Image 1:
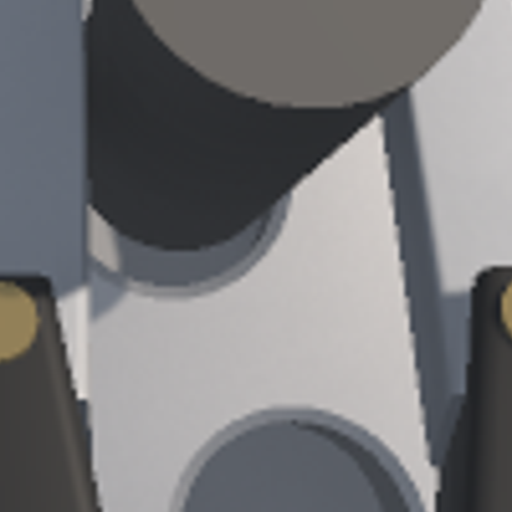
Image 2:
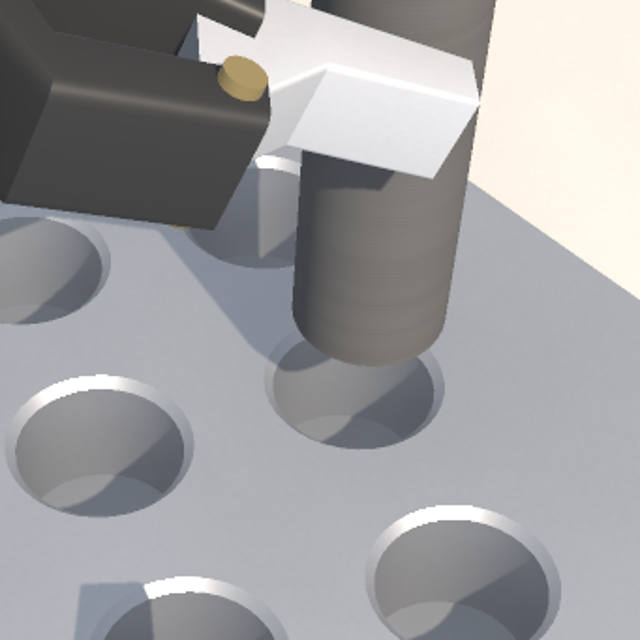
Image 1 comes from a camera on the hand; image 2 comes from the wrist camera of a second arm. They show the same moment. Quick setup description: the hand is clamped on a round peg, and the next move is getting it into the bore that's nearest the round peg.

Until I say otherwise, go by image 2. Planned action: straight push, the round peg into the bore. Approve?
No. Tilt the round peg's upper end 2 deg farther from the camera, pivoting on its lower end. Shift the round peg 0.8 mm left. Then slide it straight in.
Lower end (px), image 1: [177, 138]
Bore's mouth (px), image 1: [168, 169]
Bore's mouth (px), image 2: [354, 381]
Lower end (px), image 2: [368, 308]
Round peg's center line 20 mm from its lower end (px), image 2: [381, 195]
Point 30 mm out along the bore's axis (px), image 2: [373, 214]
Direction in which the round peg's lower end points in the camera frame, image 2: [-0.05, 0.60, 0.80]
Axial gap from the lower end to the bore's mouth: 14.0 mm
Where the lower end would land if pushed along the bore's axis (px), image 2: [360, 382]
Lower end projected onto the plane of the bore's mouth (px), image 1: [171, 161]
